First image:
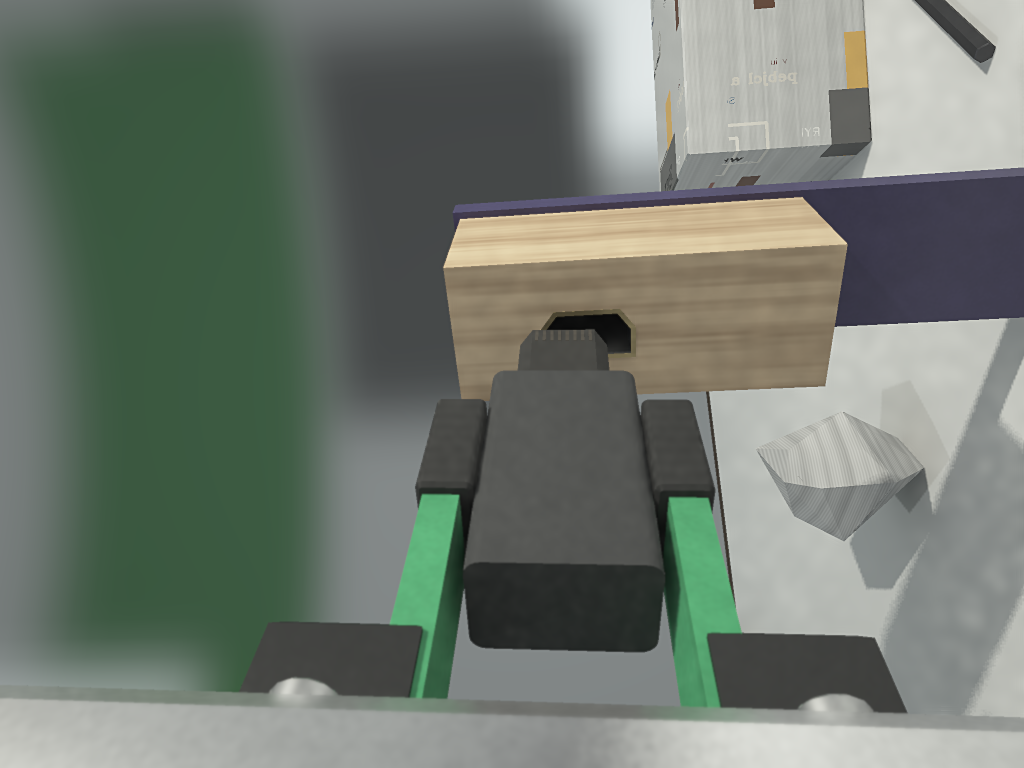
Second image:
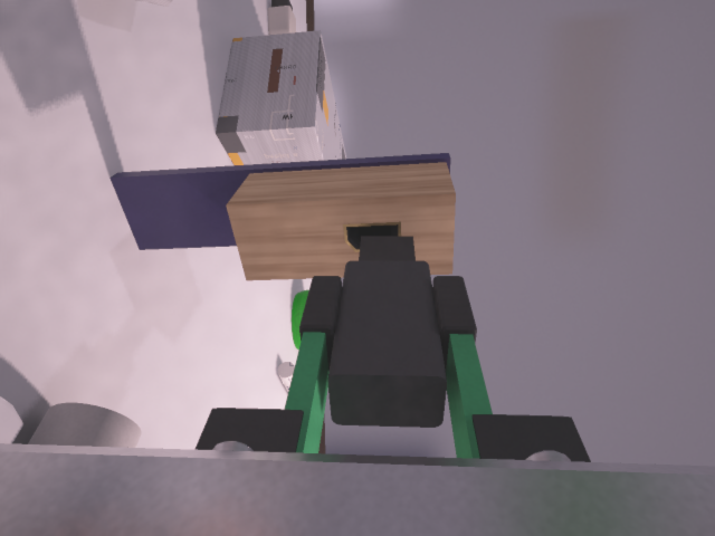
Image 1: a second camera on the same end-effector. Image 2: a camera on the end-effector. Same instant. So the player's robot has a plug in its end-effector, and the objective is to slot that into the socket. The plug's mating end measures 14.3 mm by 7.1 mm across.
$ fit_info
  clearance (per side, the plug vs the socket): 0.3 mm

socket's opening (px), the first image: (587, 335)
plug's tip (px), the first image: (563, 348)
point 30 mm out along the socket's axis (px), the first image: (595, 435)
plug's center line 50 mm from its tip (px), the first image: (563, 574)
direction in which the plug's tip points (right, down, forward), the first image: [0.06, -0.53, 0.85]
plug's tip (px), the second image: (387, 247)
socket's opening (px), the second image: (372, 237)
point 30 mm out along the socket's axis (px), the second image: (368, 300)
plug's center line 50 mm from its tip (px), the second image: (386, 381)
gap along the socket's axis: 5.1 mm
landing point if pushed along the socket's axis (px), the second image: (387, 238)
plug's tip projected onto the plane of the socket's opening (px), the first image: (563, 334)

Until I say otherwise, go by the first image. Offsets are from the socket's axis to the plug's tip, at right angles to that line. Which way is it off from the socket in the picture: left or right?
Left

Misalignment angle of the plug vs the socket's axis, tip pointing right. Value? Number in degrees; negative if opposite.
1

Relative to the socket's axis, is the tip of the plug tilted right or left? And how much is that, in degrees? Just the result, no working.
right, 1°

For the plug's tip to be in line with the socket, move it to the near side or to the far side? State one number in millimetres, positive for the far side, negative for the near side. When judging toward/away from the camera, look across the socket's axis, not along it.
0.5

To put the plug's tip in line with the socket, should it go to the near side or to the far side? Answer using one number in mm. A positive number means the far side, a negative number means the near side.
0.5

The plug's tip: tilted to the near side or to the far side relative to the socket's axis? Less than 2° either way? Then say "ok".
ok

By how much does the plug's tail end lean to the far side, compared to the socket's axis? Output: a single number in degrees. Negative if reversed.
1

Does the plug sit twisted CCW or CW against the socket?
It sits twisted 3° CW.
